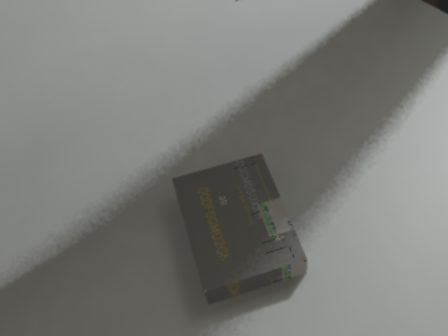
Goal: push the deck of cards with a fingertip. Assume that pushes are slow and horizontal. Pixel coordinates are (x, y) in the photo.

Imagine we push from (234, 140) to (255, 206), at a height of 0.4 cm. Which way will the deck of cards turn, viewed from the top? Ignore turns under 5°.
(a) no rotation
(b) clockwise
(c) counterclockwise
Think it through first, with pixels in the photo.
In the photo, it goes mostly down.
The center of mass is at (237, 223).
The push's line passes right of the center of mass.
Pushing down, right of the center of mass, turns it clockwise.
Answer: b
